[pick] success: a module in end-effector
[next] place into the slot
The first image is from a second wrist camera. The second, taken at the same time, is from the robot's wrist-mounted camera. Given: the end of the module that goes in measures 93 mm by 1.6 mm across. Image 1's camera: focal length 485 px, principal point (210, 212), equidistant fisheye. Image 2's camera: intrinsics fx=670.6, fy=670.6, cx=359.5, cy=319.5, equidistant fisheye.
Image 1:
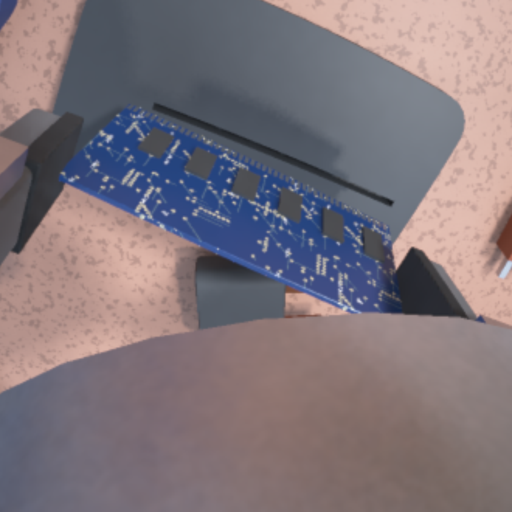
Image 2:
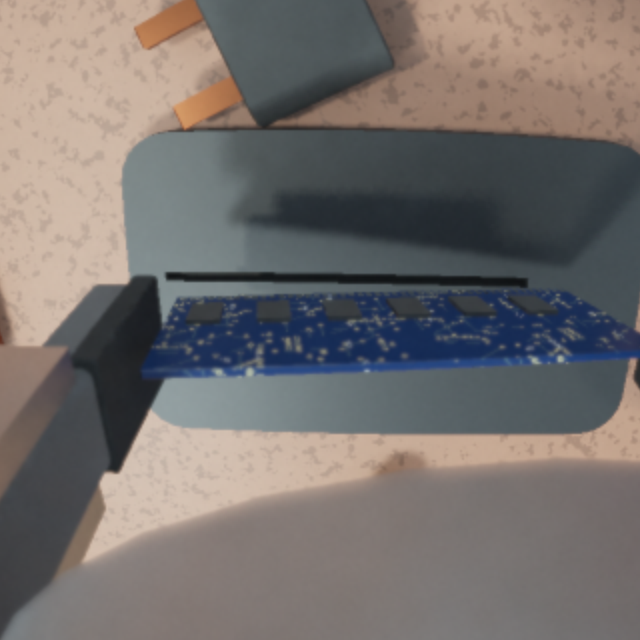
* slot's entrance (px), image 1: (281, 156)
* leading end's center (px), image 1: (262, 166)
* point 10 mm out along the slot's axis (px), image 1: (284, 168)
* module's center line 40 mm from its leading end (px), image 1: (243, 238)
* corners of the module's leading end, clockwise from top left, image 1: (136, 106), (382, 222), (380, 226), (135, 110)
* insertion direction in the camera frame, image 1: [0.04, -0.50, 0.87]
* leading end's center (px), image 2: (378, 295)
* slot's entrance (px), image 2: (345, 278)
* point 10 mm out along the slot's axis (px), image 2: (344, 291)
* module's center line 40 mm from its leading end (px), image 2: (415, 348)
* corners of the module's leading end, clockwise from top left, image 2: (187, 296), (552, 288), (552, 294), (187, 303)
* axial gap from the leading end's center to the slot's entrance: 14 mm
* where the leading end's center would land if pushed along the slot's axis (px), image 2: (377, 276)
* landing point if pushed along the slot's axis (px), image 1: (260, 149)
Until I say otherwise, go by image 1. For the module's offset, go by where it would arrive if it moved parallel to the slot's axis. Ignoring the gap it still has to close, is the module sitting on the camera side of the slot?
Yes
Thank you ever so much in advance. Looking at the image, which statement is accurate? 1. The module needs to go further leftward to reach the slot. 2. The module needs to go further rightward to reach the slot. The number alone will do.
2
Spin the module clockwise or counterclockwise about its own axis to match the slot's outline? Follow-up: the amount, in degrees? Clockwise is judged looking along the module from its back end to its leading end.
0 degrees
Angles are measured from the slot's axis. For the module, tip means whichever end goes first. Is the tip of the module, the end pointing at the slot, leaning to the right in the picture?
Yes
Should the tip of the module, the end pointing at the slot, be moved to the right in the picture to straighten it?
No
